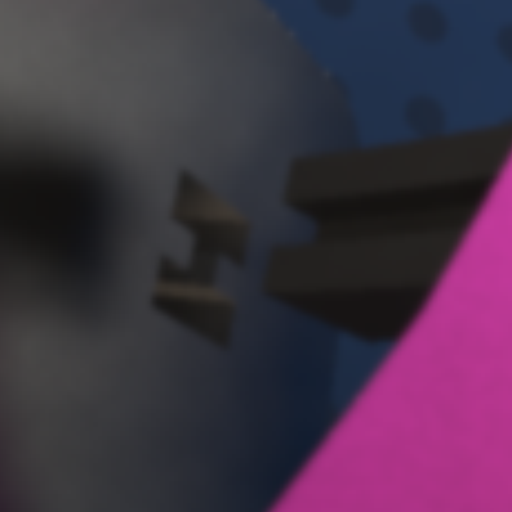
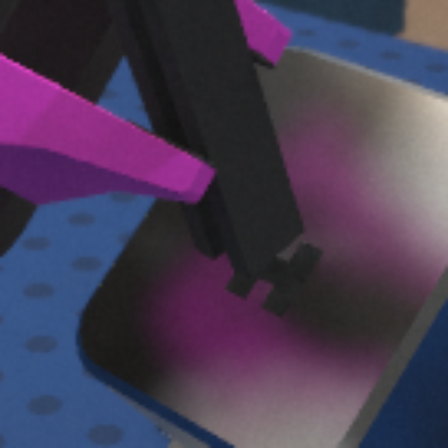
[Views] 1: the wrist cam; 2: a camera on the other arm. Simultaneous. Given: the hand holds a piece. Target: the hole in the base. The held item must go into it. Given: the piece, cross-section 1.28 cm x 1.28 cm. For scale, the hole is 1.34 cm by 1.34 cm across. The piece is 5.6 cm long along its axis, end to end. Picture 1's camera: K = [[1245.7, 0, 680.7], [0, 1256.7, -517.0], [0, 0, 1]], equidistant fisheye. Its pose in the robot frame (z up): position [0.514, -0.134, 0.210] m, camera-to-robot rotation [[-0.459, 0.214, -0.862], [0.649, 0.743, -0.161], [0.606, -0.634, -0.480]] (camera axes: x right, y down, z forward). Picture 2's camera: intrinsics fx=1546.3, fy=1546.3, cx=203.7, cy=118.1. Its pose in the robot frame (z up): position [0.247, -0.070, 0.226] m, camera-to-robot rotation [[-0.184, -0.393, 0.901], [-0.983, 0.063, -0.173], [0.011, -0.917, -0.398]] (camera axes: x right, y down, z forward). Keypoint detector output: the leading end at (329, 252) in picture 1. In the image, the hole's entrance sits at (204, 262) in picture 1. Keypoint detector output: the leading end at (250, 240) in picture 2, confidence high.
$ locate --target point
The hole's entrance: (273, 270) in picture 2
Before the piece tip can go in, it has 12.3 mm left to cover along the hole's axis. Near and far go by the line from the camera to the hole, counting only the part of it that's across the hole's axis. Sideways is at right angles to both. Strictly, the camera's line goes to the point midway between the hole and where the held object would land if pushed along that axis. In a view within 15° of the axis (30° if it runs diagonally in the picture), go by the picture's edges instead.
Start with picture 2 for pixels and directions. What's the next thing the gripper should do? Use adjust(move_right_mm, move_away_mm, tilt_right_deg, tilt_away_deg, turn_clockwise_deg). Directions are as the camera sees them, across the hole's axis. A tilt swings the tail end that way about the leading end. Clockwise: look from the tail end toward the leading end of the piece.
adjust(-0.6, 1.8, -19, -7, -2)

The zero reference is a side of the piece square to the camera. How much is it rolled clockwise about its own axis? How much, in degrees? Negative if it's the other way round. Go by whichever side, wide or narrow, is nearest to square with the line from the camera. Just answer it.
-33.3
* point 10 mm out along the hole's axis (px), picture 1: (302, 270)
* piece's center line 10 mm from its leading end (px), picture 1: (415, 245)
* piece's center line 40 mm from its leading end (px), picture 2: (185, 46)
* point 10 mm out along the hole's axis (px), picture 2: (248, 243)
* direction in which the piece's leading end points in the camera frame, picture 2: [0.26, 0.76, 0.60]
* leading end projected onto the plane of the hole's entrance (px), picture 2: (282, 274)
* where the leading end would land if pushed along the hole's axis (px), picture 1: (207, 243)
